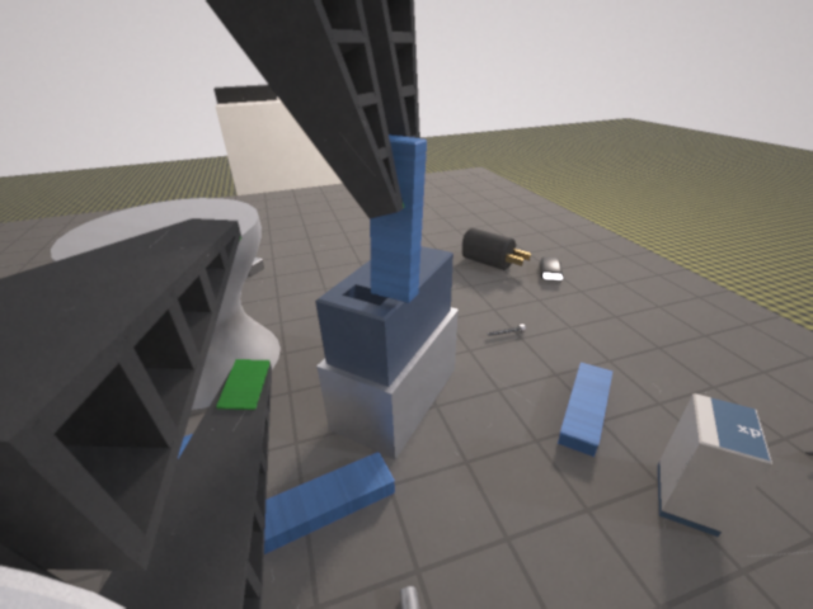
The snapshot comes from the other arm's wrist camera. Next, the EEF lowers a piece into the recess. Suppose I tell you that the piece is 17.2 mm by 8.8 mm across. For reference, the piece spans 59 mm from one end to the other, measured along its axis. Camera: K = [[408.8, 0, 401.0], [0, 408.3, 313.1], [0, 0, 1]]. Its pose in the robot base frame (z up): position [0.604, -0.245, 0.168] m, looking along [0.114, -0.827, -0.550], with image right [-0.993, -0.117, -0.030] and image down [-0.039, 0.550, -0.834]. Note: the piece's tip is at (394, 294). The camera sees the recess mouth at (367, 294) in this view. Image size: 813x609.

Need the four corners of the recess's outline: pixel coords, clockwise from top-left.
(341, 295), (355, 284), (392, 293), (379, 305)
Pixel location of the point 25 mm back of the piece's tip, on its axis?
(395, 235)
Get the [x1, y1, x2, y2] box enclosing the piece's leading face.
[372, 285, 416, 303]
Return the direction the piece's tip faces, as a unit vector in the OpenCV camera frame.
[-0.03, 0.85, 0.52]
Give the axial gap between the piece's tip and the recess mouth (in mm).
3.4
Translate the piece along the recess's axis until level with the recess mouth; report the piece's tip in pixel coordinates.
(394, 301)
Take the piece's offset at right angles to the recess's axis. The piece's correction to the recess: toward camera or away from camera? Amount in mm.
Away from camera, 7.1 mm.
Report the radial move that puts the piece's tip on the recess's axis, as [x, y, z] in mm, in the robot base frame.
[12.5, -4.8, 0.0]
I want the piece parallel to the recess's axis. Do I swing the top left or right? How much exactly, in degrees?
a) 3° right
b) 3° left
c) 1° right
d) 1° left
b
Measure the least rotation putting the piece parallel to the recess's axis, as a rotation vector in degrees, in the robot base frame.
[-2, 3, 0]
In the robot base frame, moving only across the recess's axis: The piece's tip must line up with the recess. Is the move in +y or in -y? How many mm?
4.8 mm -y
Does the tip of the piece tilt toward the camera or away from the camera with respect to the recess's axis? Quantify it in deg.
2° toward
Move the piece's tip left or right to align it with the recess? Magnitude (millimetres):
11.4 mm left
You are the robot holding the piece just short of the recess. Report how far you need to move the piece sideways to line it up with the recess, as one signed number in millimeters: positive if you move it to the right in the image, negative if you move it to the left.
-11.4 mm
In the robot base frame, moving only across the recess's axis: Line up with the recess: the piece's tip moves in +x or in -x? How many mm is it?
12.5 mm +x
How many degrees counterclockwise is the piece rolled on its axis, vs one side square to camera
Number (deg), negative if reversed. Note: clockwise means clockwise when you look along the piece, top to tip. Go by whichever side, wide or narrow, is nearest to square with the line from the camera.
-27
